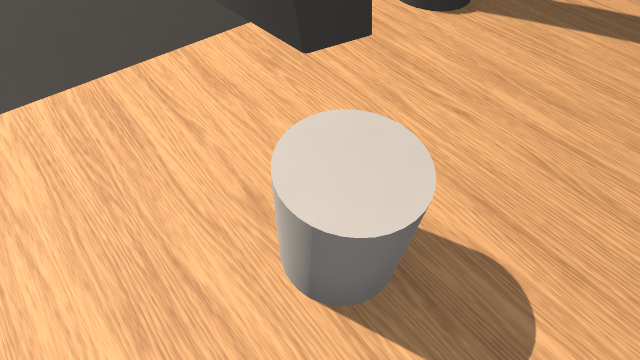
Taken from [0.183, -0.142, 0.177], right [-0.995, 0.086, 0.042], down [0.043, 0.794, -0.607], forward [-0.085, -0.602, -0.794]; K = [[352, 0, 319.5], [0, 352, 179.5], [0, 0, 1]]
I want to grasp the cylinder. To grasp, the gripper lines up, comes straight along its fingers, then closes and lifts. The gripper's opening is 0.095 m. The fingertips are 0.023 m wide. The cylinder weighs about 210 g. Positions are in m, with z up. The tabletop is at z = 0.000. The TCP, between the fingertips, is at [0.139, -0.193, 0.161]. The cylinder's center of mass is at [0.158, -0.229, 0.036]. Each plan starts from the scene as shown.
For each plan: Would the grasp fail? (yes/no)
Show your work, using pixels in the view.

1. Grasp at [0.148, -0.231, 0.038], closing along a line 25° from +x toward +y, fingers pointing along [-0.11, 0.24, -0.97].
Open fingertips: [274, 249] and [441, 170]
Their height above the table: 0.038 m
Way in: clear.
The fingers overlap it by 0.038 m from their tips.
Width at the pads: 0.064 m
Once gripped, the pads press on it head-on.
Weight: about 210 g
Center of mass: [344, 212]
The pads can hold that.
Answer: no

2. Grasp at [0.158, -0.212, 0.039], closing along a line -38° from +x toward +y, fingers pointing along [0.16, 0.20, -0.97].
Open fingertips: [263, 191] and [453, 301]
Their height above the table: 0.039 m
Way in: clear.
The fingers overlap it by 0.037 m from their tips.
Width at the pads: 0.064 m
Once gripped, the pads press on it head-on.
Weight: about 210 g
Center of mass: [344, 212]
The pads can hold that.
Answer: no

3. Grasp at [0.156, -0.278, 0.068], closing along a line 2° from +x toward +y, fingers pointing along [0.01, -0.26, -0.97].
Open fingertips: [242, 94] and [436, 87]
Their height above the table: 0.068 m
Way in: clear.
Between the pads: nothing. They close 0.004 m to the side of it.
Answer: yes
